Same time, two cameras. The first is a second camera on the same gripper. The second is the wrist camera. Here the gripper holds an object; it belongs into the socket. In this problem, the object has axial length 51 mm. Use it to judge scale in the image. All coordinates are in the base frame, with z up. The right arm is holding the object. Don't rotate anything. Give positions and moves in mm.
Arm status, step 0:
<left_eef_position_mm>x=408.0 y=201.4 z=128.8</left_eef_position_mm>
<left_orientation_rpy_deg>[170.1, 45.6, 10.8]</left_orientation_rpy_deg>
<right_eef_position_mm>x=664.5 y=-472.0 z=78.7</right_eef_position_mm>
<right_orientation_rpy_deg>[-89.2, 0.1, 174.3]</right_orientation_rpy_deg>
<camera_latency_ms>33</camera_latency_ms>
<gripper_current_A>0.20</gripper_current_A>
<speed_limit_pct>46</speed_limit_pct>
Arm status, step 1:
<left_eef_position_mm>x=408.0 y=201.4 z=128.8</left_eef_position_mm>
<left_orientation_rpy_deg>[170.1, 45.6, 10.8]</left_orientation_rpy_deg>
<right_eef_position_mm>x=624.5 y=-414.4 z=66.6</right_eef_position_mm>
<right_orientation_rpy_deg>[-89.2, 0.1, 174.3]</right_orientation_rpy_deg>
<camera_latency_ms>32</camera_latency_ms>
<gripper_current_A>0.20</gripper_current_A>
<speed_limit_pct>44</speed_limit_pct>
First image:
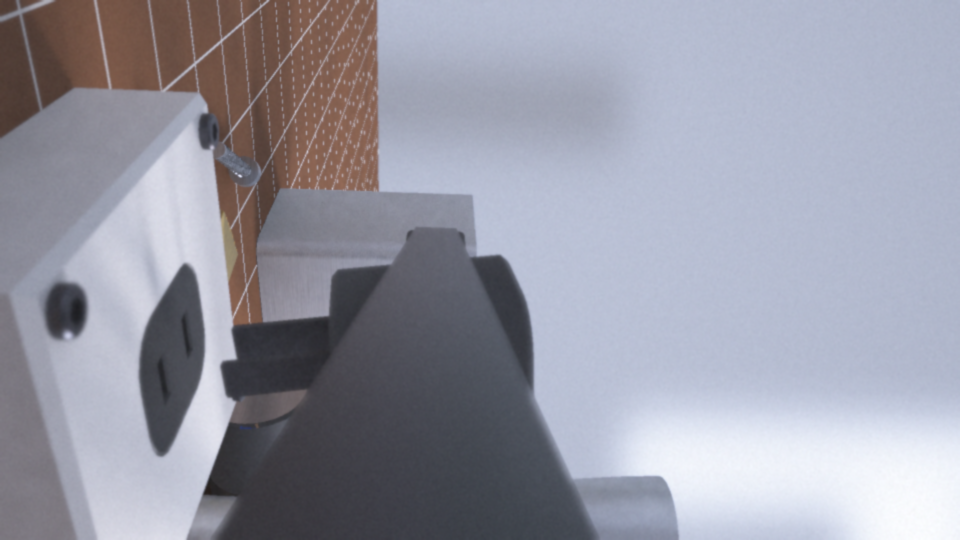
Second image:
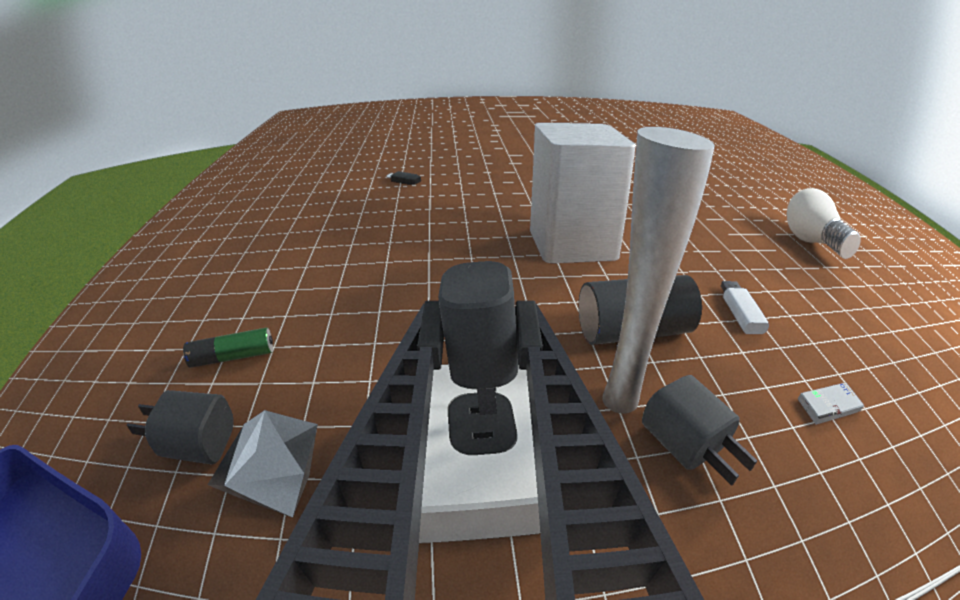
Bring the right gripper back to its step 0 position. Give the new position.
x=664.5 y=-472.0 z=78.7
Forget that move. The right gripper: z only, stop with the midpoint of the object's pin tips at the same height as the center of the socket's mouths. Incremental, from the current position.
x=0.0 y=0.0 z=-7.6
